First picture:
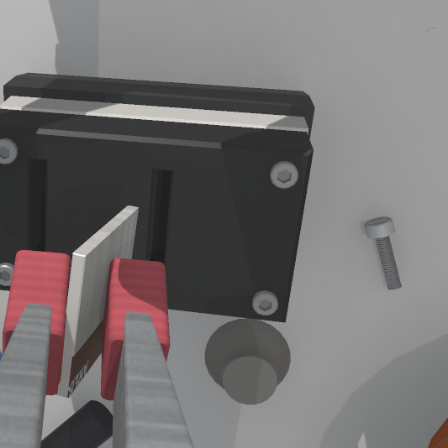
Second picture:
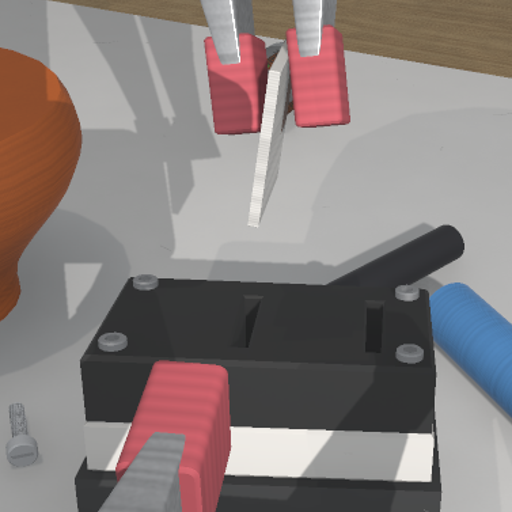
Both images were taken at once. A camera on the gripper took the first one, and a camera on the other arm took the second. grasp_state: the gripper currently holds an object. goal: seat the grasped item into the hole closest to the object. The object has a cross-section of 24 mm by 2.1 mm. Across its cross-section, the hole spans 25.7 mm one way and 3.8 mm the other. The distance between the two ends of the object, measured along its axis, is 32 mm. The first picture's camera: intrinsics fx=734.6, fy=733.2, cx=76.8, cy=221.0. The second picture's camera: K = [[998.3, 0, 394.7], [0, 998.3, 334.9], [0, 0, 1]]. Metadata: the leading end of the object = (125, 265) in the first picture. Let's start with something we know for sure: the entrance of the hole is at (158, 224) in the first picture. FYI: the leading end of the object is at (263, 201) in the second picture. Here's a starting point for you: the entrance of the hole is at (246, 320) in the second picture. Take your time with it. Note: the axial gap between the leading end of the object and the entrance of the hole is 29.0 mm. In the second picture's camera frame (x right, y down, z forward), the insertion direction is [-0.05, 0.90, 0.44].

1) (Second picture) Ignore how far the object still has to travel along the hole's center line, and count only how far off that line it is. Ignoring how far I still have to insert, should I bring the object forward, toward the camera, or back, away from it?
I should bring it back.
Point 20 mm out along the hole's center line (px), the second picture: (244, 235)
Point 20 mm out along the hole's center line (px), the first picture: (151, 262)
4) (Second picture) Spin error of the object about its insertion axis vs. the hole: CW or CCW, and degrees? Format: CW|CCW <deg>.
CW 3.0
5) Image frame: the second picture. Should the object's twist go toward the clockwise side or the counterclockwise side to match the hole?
counterclockwise
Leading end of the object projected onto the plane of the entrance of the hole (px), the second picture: (264, 326)
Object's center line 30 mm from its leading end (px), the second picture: (283, 61)
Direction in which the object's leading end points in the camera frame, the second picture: [-0.20, 0.82, 0.54]
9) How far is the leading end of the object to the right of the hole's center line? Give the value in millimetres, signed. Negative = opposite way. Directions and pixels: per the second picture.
4.0
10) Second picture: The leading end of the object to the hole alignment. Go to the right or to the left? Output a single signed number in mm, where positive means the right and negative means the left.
-4.0
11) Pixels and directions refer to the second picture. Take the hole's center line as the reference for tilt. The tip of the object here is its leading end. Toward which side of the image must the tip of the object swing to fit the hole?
Right
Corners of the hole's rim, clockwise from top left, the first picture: (154, 170), (171, 172), (163, 275), (146, 273)
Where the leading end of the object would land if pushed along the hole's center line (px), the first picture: (140, 210)
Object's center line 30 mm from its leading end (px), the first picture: (74, 323)
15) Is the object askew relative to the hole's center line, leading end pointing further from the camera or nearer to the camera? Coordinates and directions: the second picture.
Further
